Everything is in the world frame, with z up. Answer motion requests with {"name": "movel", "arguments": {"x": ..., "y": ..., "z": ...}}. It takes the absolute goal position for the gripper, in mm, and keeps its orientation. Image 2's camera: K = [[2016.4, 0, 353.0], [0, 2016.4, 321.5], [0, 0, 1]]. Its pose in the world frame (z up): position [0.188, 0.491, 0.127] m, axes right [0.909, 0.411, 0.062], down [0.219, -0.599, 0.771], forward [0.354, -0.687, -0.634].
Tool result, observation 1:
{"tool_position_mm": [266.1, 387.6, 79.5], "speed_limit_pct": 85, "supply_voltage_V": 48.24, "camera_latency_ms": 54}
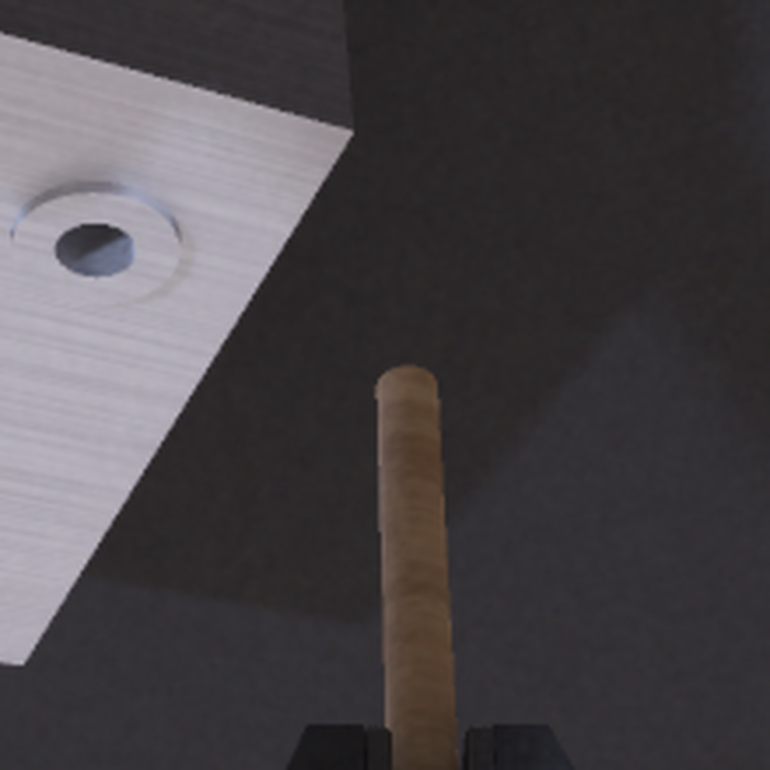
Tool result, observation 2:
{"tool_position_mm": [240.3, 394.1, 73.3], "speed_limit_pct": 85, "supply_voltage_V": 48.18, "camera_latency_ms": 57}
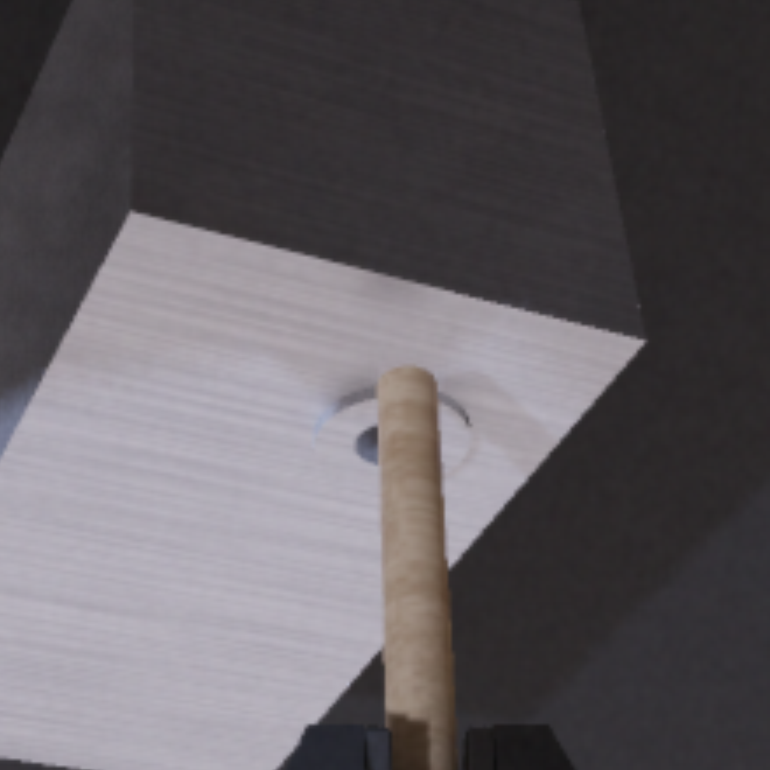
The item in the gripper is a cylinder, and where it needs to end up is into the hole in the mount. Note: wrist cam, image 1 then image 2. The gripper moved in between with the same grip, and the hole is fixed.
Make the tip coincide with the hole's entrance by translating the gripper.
{"name": "movel", "arguments": {"x": 245.1, "y": 382.3, "z": 69.0}}

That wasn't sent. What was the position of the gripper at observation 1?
[266.1, 387.6, 79.5]

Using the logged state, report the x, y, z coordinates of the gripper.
[240.3, 394.1, 73.3]

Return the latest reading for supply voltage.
48.18 V
